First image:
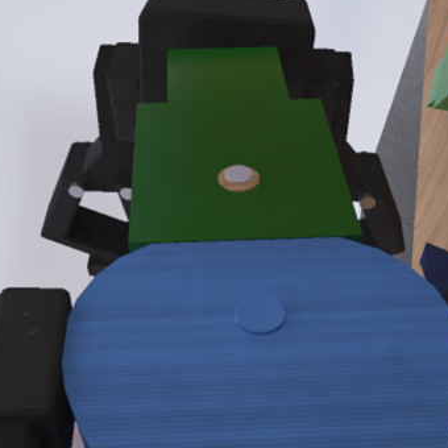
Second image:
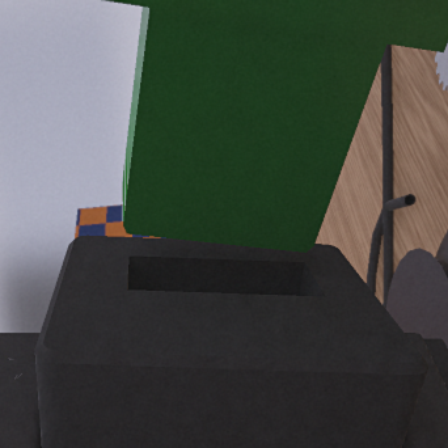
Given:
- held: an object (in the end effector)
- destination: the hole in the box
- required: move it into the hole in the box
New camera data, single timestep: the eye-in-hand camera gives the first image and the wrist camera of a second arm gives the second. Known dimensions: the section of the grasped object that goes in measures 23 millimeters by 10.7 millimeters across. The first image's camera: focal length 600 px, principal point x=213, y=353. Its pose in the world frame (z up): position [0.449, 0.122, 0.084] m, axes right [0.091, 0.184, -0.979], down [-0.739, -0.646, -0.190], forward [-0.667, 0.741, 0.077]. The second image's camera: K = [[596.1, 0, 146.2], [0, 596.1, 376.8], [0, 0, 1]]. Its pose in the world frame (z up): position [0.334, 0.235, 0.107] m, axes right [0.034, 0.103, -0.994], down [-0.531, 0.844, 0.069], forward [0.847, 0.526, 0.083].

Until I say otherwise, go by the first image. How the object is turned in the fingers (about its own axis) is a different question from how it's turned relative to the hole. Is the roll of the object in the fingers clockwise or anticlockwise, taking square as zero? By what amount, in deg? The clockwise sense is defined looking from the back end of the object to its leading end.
anticlockwise, 3°

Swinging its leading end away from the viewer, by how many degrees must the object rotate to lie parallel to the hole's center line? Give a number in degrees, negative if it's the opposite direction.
9

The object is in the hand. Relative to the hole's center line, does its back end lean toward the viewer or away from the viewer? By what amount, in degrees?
away, 9°

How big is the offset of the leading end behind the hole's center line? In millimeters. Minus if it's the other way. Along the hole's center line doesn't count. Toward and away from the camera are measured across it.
-3.9

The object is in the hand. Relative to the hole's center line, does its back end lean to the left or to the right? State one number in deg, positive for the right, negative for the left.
6

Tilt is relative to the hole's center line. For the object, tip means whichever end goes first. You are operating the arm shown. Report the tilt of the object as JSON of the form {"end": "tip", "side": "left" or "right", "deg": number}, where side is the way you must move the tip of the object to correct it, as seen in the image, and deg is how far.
{"end": "tip", "side": "right", "deg": 6}

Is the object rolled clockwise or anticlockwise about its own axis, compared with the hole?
anticlockwise

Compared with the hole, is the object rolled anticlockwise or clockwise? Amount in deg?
anticlockwise, 3°

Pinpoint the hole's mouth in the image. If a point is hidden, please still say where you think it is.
x=226, y=83

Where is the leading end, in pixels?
x=221, y=71

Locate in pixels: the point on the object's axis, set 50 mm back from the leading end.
x=238, y=217

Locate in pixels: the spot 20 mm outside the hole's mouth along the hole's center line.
x=224, y=115

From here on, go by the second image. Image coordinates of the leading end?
x=212, y=223

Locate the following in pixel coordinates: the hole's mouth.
x=221, y=275

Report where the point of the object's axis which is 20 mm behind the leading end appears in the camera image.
x=253, y=46

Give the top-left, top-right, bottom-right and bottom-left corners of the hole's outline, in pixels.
x=129, y=255, x=304, y=262, x=325, y=296, x=126, y=289

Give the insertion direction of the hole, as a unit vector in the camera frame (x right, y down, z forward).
[-0.04, 0.85, 0.53]

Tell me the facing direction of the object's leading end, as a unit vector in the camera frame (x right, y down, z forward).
[-0.14, 0.75, 0.65]

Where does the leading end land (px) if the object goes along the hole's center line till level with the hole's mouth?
x=208, y=263

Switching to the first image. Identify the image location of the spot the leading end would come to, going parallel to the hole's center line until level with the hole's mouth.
x=222, y=64
